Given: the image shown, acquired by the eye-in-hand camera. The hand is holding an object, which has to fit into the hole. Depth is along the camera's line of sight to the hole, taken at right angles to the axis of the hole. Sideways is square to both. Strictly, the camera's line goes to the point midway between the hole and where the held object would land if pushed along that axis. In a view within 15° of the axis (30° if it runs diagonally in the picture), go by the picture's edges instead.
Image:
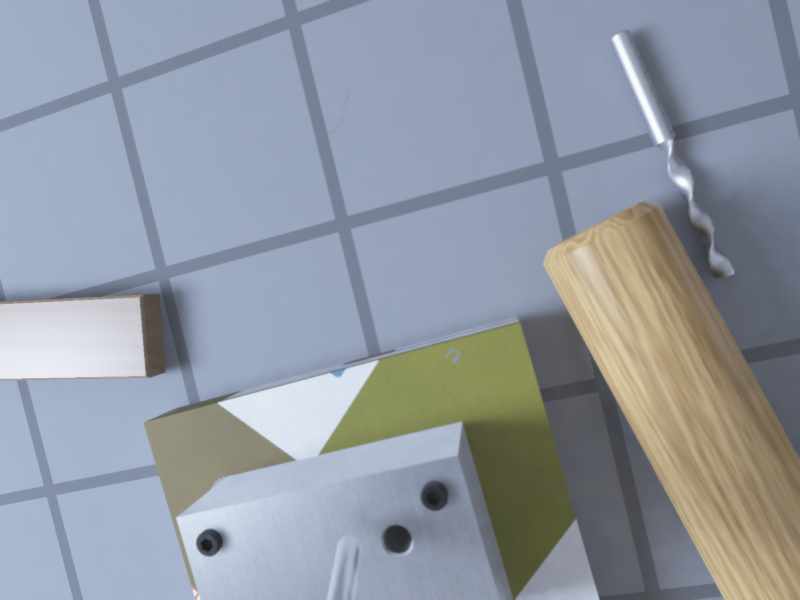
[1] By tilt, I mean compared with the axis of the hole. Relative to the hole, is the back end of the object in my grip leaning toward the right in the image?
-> Yes
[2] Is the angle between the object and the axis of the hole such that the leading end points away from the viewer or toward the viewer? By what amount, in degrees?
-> toward, 1°
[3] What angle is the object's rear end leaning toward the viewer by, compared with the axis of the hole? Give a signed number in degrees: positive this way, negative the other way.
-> -1
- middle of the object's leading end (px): (349, 544)
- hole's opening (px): (397, 540)
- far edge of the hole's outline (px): (391, 553)
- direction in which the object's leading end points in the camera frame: [0.00, -0.15, 0.99]
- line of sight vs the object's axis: 36°
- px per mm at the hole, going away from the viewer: 5.6
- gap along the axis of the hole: 4 mm
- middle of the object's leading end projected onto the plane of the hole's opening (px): (355, 532)
